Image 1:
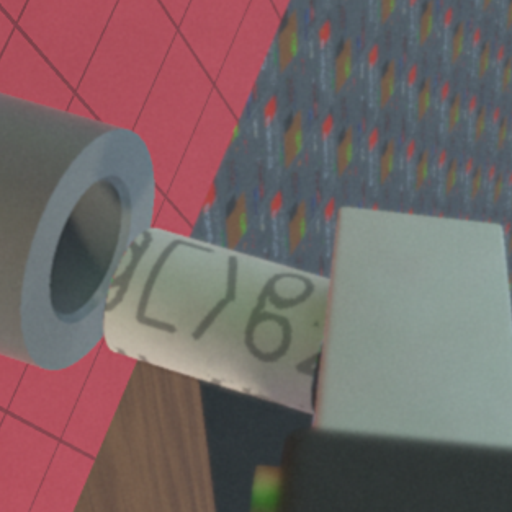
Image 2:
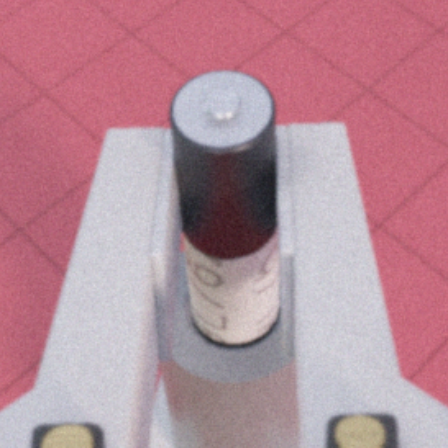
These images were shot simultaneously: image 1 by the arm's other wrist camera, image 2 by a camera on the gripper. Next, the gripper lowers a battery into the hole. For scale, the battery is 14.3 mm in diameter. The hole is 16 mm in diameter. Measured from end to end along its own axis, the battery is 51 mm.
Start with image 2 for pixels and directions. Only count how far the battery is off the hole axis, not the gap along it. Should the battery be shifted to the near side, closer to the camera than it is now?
No

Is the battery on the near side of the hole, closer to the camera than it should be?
Yes

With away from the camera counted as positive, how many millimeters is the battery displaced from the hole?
-4.5 mm
